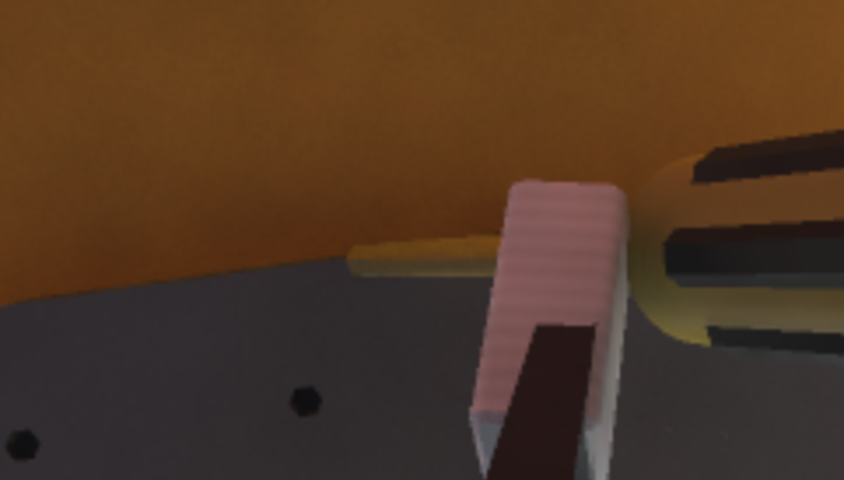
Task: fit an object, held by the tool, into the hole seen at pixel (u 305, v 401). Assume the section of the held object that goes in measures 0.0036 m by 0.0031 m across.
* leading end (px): [360, 260]
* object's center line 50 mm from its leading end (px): [538, 254]
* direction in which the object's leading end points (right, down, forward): [-0.50, 0.03, 0.87]
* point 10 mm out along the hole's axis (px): [298, 414]
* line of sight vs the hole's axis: 9 degrees

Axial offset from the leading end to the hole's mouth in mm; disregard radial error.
Unclear from nearly end-on: about 3 to 23 mm. A side view would settle it.
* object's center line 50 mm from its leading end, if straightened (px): [329, 294]
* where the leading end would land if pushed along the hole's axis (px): [364, 255]

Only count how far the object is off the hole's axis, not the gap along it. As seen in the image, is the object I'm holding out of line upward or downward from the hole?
upward

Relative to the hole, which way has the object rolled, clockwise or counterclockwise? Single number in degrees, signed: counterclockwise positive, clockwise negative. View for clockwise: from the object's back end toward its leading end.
-10

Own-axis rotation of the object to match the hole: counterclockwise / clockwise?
counterclockwise

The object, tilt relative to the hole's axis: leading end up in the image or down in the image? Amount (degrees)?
down, 3 degrees

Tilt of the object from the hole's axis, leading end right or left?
left

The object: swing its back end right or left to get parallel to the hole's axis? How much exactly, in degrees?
left, 19 degrees
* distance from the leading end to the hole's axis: 18.2 mm
